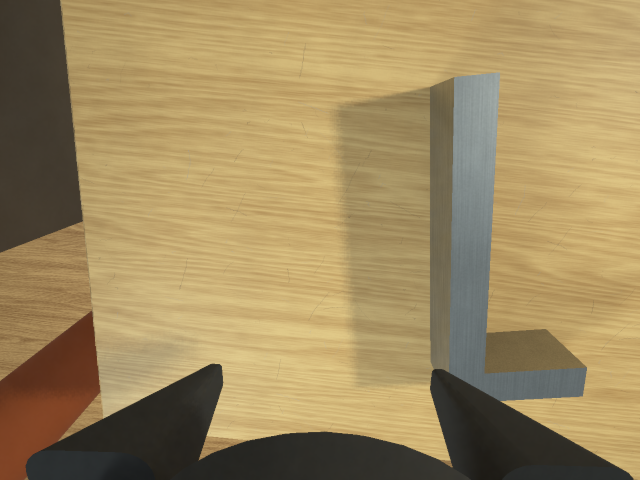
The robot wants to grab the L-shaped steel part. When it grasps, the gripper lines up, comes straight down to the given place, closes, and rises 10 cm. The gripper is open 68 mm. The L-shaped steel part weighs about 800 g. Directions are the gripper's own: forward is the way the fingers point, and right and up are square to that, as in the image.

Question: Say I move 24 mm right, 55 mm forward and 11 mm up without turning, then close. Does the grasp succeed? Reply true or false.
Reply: false

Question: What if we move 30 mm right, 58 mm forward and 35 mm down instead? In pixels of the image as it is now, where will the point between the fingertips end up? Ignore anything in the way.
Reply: (384, 360)

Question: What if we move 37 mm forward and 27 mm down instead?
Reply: (326, 373)
